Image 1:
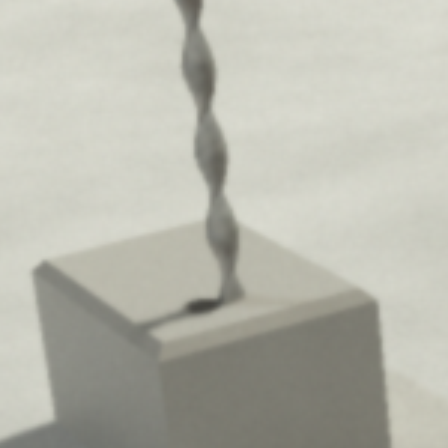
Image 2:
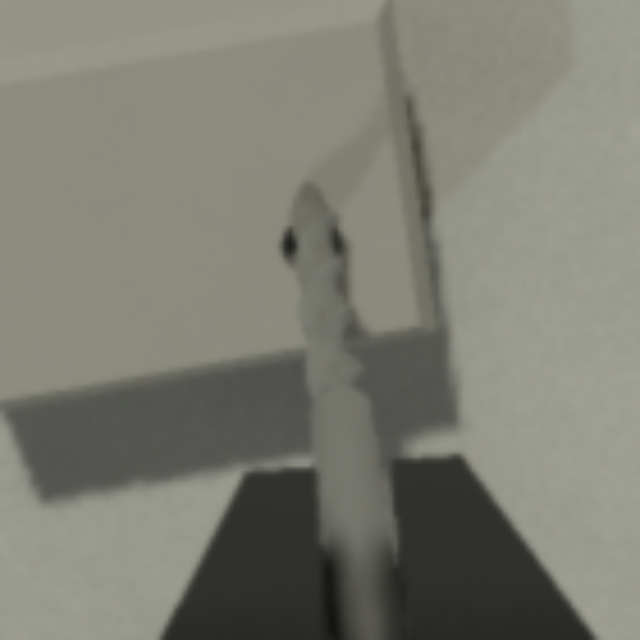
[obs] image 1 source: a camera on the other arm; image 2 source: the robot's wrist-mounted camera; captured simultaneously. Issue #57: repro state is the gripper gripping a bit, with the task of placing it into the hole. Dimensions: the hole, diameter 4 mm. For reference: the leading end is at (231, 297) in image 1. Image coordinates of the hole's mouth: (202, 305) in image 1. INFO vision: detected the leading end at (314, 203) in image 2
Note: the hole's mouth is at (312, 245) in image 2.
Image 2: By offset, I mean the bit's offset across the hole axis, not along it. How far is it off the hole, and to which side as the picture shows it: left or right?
0.9 mm to the right
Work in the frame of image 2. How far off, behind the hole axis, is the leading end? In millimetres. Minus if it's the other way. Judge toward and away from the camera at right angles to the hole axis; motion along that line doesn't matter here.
-2.8
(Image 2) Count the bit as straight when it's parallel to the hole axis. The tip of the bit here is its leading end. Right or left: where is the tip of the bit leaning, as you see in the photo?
right
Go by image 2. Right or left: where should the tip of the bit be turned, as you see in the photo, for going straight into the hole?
left
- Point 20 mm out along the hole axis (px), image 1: (176, 102)
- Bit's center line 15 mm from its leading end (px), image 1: (209, 145)
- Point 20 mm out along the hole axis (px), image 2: (348, 364)
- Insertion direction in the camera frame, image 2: [-0.13, -0.45, 0.89]
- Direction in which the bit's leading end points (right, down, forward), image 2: [-0.06, -0.45, 0.89]
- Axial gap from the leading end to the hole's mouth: 0.2 mm
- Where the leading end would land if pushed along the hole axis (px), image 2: (313, 202)
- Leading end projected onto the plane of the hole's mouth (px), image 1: (231, 299)
